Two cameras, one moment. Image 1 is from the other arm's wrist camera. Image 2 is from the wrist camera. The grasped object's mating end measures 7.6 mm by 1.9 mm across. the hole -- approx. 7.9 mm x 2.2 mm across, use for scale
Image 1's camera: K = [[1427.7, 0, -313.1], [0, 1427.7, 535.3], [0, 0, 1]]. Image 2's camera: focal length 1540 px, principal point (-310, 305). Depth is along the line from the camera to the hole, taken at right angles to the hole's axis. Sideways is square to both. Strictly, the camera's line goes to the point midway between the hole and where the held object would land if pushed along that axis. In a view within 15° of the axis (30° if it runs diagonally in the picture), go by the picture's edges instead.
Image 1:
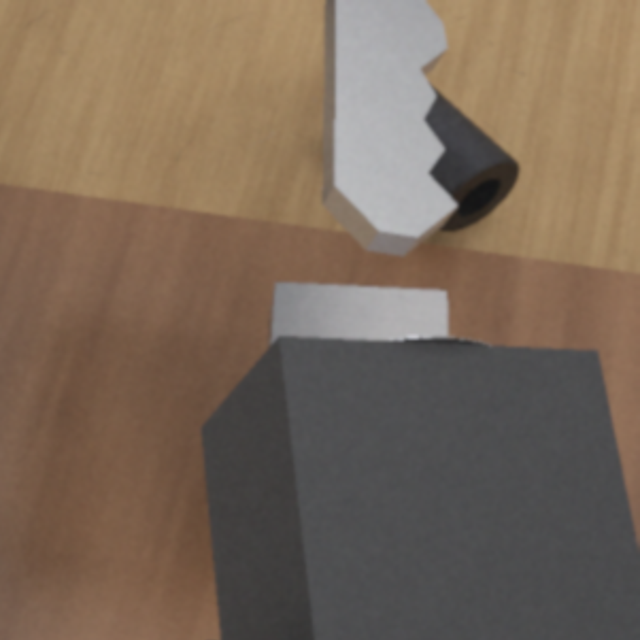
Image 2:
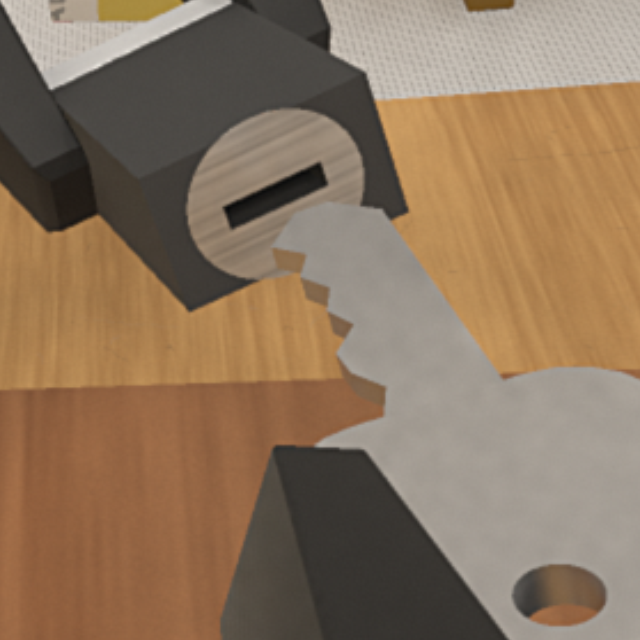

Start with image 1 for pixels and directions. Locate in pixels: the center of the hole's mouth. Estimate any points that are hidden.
(386, 391)
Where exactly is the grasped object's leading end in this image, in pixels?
(391, 243)
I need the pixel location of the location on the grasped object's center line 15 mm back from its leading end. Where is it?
(388, 63)
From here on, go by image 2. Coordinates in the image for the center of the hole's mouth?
(275, 195)
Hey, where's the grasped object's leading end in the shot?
(314, 218)
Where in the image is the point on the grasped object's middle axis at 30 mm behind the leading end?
(486, 492)
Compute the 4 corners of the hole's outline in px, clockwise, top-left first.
(222, 206), (320, 160), (328, 185), (230, 230)
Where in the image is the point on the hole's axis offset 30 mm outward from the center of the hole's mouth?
(493, 365)
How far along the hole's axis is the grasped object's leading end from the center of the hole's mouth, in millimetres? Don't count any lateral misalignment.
9.1 mm
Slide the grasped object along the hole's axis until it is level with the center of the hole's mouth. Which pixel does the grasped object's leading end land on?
(260, 177)
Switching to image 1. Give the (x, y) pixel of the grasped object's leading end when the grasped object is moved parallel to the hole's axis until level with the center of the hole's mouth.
(411, 377)
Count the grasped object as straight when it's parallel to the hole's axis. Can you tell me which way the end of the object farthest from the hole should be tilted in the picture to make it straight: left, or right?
Left
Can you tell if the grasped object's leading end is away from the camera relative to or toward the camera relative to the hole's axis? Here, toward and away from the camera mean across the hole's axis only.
toward
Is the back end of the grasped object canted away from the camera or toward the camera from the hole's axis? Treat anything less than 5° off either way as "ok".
away
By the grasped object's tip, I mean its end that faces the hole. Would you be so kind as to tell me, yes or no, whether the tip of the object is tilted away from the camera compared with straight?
No
